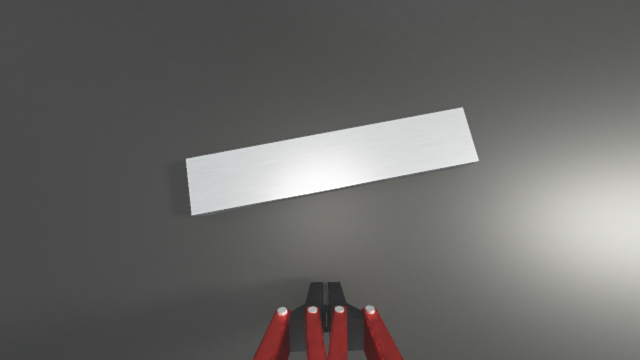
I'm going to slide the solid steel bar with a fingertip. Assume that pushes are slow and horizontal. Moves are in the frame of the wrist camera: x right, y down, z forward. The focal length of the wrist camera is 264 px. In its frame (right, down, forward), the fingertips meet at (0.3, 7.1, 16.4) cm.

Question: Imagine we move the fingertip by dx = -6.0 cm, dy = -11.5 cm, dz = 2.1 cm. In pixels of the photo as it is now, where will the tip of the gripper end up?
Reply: (238, 117)

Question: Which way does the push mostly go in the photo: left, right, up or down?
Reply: up

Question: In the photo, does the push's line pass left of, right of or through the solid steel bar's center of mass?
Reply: Left of it

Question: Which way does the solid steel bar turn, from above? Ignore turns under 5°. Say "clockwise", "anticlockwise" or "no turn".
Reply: clockwise

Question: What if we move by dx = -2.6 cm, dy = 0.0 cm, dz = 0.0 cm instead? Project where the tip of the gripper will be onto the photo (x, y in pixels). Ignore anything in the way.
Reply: (283, 294)

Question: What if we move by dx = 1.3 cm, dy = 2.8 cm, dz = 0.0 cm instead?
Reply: (346, 340)

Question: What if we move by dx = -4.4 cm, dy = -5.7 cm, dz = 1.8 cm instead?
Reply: (261, 199)
